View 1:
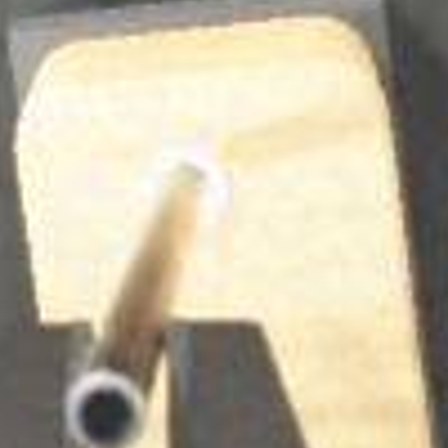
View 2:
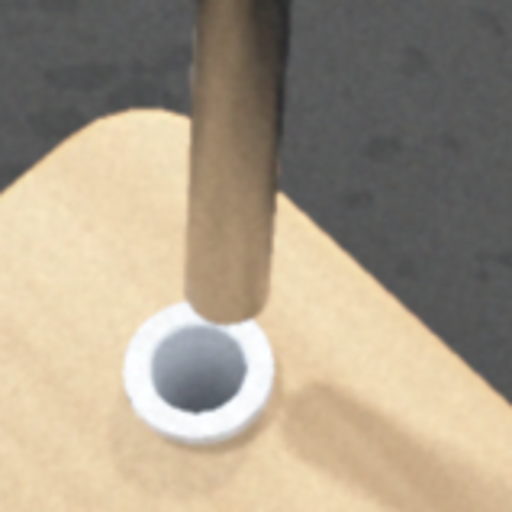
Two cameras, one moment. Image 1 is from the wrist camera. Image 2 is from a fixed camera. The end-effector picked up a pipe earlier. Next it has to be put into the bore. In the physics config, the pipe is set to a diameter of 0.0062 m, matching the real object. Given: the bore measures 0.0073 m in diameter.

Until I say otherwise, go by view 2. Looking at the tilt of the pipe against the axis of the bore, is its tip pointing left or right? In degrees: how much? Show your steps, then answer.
Tip at (226, 290)
30 mm back along its center line: (242, 30)
If it were straight, that would be at (186, 88)
The difference has a component of 66.7 px right
At about 15.74 px/mm, that's 66.7 / 15.74 = 4.2 mm
Its rear end leans asin(4.2 / 30) = 8° that way, so its tip points left
Answer: Left, 8°
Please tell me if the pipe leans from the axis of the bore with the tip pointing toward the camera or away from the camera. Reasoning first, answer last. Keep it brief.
Tip at (226, 290)
30 mm back along its center line: (242, 30)
If it were straight, that would be at (186, 88)
The difference has a component of 49.1 px away from the camera
At about 13.51 px/mm, that's 49.1 / 13.51 = 3.6 mm
Its rear end leans asin(3.6 / 30) = 7° that way, so its tip points toward the camera
Answer: Toward
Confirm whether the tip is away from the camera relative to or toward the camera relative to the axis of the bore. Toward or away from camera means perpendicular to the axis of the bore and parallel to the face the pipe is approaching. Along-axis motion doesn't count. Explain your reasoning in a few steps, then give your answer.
View 2: tip at (226, 290), bore at (197, 368)
View 1: tip at (182, 189), bore at (185, 188)
Let g be the gap along the axis, d the offset away from view 2's camera, and s the offset to the right in view 2
s ≈ 3.2 mm
In view 2 it looks 5.0 mm out along the axis: 0.42 g + 0.91 d - 0.01 s = 5.0
In view 1 it looks 0.1 mm out along the axis: 0.39 g - 0.33 d - 0.86 s = 0.1
Solving: g = 8.6 mm, d = 1.5 mm
Answer: Away
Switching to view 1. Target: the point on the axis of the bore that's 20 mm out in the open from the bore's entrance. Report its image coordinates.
(182, 255)
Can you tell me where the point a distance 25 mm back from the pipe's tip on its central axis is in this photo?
(165, 239)
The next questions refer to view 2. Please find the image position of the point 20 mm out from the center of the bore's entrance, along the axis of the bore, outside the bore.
(171, 249)
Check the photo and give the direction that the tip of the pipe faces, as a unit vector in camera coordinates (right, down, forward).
[0.07, 0.57, 0.82]
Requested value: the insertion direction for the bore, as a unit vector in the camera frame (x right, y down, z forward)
[0.20, 0.44, 0.87]
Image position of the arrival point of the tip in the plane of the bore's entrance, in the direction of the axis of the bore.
(236, 340)
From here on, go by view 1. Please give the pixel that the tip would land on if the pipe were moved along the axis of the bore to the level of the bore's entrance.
(184, 163)
